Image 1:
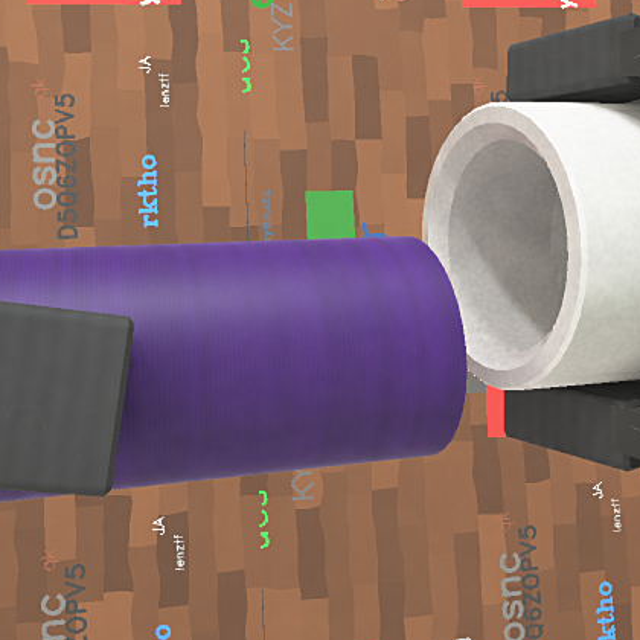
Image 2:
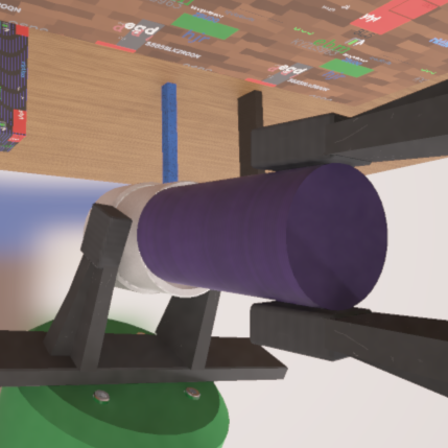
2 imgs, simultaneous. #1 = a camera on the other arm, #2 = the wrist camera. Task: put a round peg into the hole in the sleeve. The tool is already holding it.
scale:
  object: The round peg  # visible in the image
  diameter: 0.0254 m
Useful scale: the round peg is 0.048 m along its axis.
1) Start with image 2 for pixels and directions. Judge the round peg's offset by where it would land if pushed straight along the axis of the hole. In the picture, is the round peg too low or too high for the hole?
It's too high in the picture.

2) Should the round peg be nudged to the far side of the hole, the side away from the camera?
Yes

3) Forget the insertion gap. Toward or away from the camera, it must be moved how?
Away from the camera
